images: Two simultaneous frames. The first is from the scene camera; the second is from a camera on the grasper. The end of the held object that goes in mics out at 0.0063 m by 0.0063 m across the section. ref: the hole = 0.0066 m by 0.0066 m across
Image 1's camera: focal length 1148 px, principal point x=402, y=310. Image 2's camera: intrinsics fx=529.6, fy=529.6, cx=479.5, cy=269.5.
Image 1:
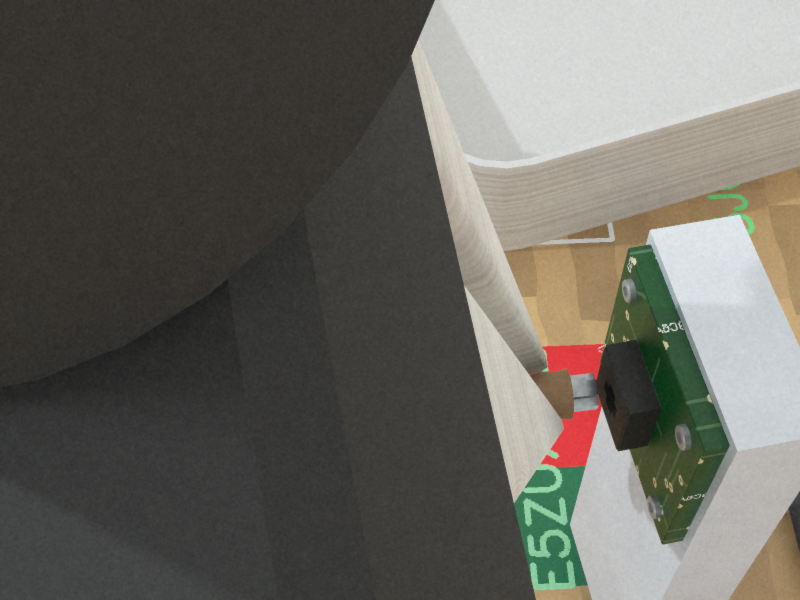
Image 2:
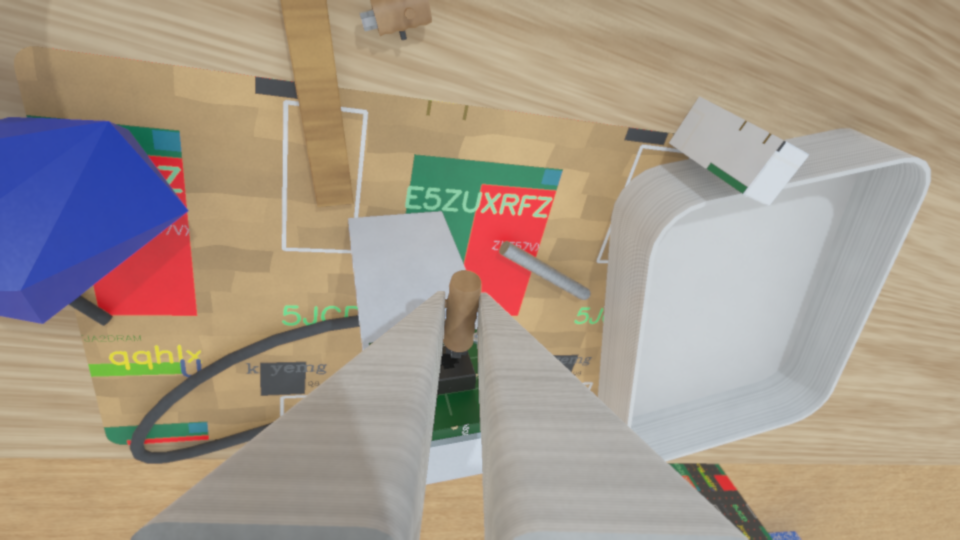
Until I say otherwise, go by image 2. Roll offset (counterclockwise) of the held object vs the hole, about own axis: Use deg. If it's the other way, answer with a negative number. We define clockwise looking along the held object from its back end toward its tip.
-14

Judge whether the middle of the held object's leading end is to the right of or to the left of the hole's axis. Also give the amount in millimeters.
2.6 mm right

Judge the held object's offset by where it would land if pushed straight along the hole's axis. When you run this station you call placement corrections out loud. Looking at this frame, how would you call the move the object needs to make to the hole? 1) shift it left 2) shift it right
1

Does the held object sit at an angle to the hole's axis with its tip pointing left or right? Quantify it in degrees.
5° left

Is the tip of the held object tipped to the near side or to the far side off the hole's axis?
Near side

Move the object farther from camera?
No

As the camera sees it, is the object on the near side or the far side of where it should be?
the far side
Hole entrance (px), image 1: x=610, y=399
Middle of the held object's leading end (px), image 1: x=595, y=390
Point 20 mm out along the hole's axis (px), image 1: x=504, y=418
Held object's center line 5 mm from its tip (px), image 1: x=569, y=394
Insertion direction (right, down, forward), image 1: [0.98, -0.17, 0.09]
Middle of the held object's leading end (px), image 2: x=456, y=351
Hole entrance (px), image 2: x=447, y=360
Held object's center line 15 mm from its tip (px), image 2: x=461, y=311
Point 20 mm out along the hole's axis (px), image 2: x=448, y=309
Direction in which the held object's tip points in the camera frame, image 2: [-0.13, 0.86, 0.50]
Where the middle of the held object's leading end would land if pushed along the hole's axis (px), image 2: x=455, y=355
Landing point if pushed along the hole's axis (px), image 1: x=604, y=389
